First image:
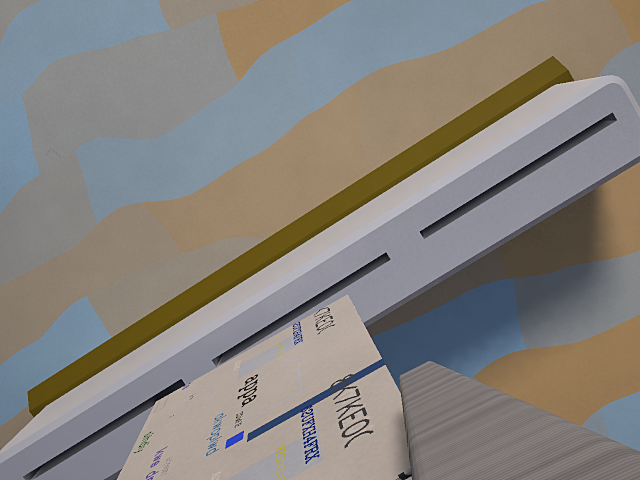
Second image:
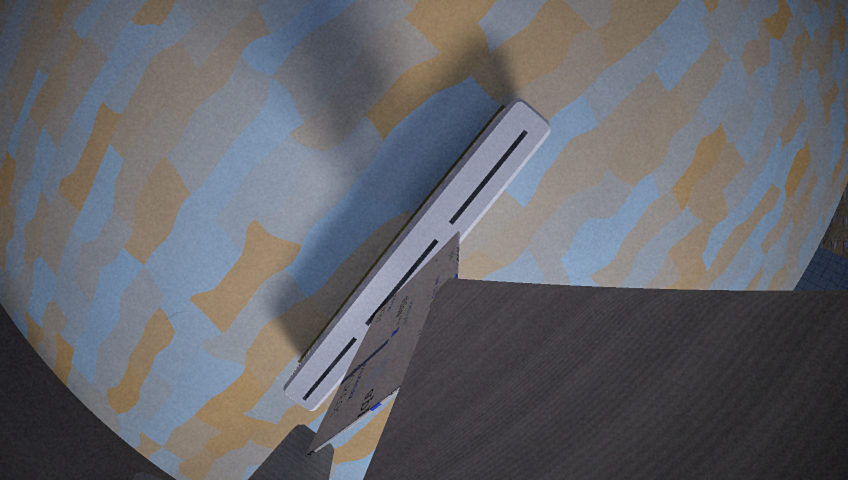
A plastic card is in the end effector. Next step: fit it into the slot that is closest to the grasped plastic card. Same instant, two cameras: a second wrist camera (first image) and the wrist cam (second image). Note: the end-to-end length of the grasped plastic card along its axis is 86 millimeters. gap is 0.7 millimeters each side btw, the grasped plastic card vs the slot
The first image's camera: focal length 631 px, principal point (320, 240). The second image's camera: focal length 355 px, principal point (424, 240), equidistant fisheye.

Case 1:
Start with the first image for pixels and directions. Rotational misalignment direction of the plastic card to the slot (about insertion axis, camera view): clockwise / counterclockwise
clockwise
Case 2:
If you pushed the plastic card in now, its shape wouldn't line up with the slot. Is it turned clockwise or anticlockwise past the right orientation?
It's turned clockwise past it.
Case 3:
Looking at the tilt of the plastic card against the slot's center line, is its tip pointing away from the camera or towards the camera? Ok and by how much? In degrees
5 degrees away
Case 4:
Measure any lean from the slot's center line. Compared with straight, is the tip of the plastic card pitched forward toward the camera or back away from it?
The tip is pitched back away from the camera.
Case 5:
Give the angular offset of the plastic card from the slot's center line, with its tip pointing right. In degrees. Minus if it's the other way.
-4
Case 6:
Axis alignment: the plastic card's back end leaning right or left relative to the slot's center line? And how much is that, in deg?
4 degrees right
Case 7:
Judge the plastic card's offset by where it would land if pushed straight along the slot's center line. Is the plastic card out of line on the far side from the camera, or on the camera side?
On the far side from the camera, 8.5 mm.
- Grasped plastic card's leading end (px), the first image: (252, 349)
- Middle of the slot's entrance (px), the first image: (299, 310)
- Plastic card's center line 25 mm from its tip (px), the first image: (248, 385)
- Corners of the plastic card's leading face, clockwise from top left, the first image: (160, 398), (342, 296), (344, 299), (162, 401)
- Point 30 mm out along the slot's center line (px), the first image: (290, 351)
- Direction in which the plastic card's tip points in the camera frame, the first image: [-0.07, -0.12, 0.99]
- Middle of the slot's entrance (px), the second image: (400, 284)
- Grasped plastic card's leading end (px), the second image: (415, 275)
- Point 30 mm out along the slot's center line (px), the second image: (392, 307)
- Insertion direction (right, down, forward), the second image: [0.03, -0.18, 0.98]
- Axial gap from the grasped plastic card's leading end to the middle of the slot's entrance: 13.9 mm
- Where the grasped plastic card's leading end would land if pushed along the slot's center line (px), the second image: (417, 267)
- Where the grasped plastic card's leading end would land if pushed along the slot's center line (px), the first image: (259, 330)
